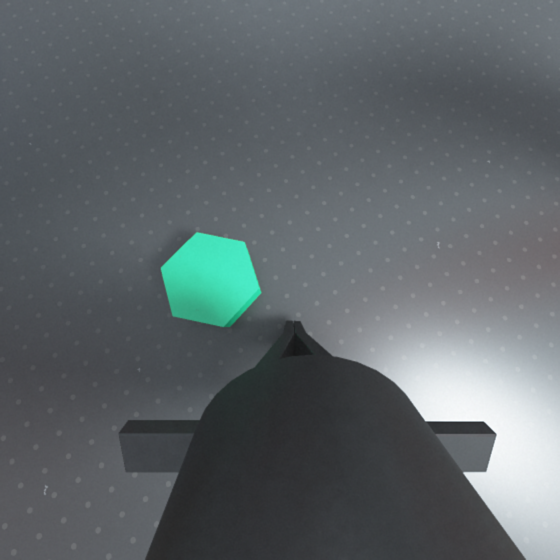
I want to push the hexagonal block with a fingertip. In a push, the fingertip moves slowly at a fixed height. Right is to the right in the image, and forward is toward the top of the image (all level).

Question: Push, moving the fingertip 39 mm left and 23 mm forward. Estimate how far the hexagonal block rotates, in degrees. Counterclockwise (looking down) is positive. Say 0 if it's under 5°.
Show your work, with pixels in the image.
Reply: The push goes from (292, 333) to (233, 297).
In the image, it goes mostly left.
The center of mass is at (213, 281).
The push's line passes through the center of mass.
Pushing left, through the center of mass, slides it with almost no turn.
Answer: 0

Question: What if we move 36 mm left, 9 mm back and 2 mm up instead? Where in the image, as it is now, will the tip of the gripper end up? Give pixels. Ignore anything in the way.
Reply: (235, 348)
